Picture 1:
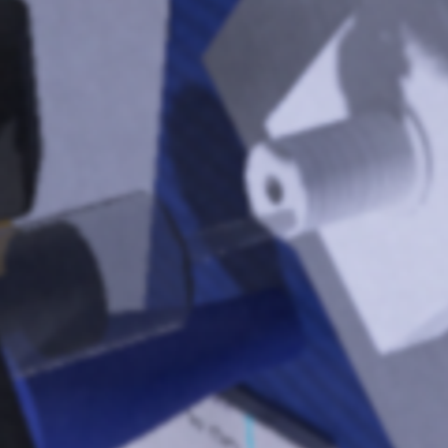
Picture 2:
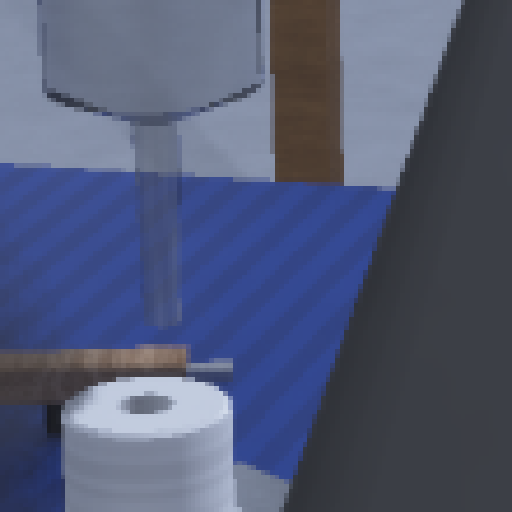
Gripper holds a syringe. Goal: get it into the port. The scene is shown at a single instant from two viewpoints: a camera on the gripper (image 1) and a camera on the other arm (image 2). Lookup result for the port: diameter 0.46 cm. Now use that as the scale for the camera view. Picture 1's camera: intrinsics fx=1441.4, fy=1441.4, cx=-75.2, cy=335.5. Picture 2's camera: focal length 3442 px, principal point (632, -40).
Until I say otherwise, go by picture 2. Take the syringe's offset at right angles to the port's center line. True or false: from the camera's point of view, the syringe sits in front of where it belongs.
False
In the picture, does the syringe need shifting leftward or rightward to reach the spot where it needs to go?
It needs shifting leftward.
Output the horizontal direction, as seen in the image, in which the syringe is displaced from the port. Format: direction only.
right
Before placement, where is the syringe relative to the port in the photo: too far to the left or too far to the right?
It's too far to the right.
